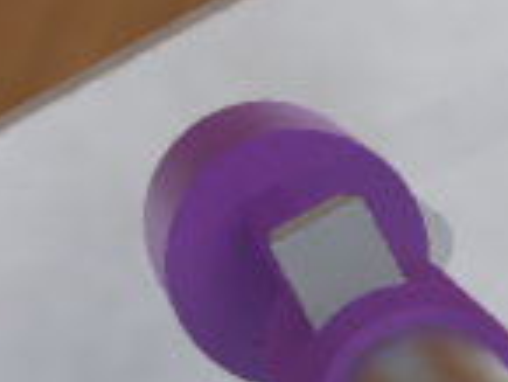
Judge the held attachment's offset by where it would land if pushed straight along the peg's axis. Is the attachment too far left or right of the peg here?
left
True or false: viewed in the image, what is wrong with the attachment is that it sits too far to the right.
False
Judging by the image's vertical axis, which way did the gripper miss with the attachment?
Up
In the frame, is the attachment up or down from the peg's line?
It's up from the line in the frame.
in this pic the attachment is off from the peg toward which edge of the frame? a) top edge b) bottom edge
a
